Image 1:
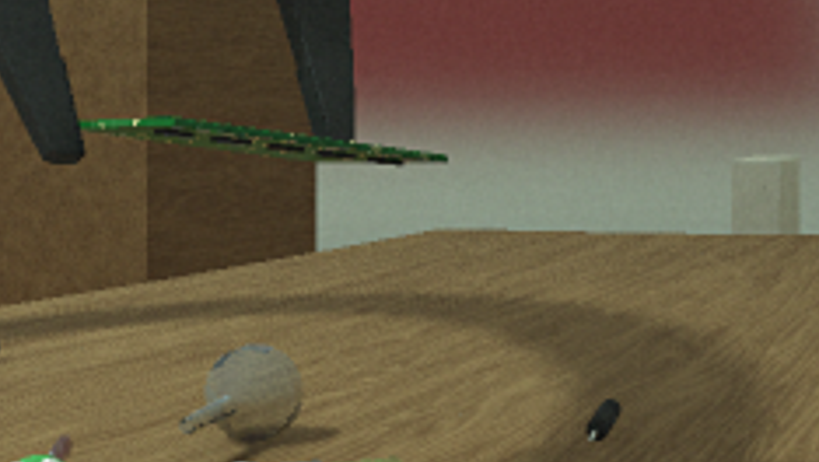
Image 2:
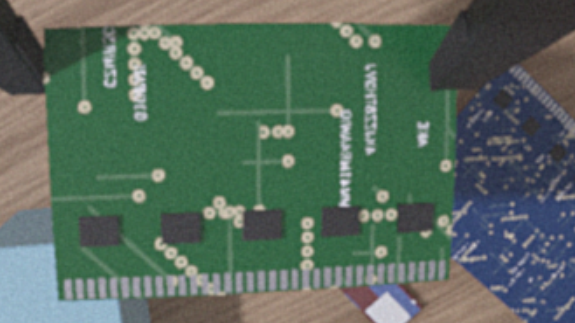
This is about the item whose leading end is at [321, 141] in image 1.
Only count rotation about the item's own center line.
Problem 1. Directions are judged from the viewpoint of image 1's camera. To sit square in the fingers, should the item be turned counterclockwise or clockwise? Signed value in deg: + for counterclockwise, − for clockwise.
7
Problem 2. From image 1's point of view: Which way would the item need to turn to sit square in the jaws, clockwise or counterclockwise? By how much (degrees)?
7° counterclockwise
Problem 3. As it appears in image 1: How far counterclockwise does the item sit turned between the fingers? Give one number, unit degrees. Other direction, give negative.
-7
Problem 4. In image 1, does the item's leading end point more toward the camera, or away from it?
Toward
